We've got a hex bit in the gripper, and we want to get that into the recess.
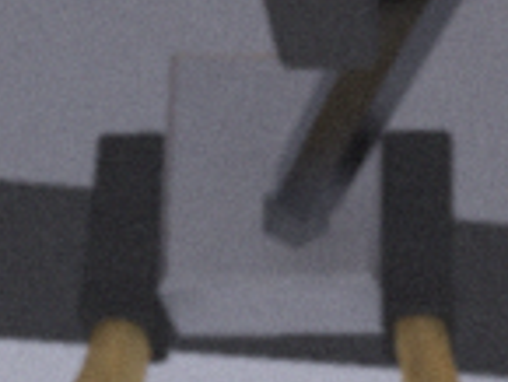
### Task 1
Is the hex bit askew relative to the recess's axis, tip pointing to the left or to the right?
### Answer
left
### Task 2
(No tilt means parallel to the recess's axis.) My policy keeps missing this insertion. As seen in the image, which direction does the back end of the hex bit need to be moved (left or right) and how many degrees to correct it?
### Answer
Left, 18 degrees
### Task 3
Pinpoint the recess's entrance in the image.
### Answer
(296, 214)
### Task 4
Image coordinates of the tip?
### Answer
(304, 191)
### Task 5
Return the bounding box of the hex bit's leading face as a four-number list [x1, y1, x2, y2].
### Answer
[276, 164, 331, 219]
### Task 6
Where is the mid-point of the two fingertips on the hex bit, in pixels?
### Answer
(461, 1)
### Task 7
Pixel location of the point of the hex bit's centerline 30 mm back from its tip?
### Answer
(388, 36)
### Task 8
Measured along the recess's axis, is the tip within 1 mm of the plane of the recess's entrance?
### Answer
no
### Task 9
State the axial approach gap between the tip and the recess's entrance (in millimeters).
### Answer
5.0 mm
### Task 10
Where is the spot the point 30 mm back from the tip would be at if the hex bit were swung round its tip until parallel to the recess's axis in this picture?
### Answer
(275, 46)
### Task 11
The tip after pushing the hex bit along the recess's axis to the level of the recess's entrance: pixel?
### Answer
(308, 210)
